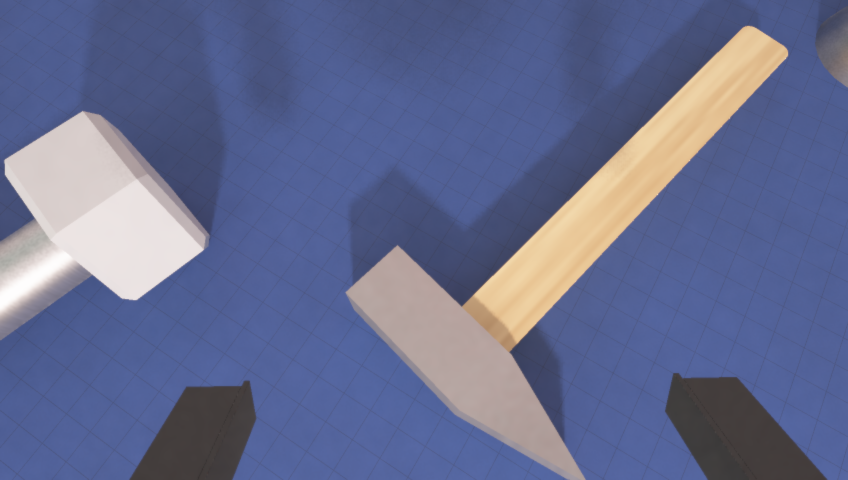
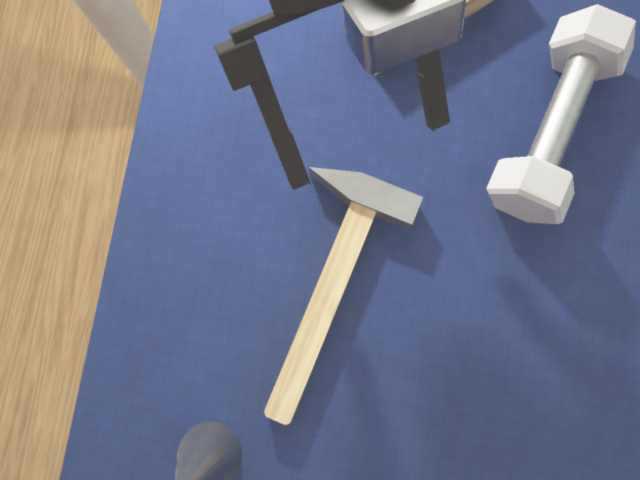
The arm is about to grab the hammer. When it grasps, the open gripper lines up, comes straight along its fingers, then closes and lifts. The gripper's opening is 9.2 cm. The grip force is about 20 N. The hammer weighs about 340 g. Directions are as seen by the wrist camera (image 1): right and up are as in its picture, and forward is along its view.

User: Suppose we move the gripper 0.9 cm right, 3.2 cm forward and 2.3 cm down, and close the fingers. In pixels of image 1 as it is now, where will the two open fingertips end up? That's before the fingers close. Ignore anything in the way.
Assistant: (320, 448) and (646, 442)

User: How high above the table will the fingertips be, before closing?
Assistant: 2.8 cm

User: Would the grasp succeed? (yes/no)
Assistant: no

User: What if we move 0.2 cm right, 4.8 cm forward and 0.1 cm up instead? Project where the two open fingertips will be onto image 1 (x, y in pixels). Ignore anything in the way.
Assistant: (310, 349) and (603, 344)

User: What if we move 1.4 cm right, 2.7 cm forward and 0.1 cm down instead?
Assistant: (335, 372) and (672, 366)

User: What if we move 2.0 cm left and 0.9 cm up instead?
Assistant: (162, 360) and (578, 353)
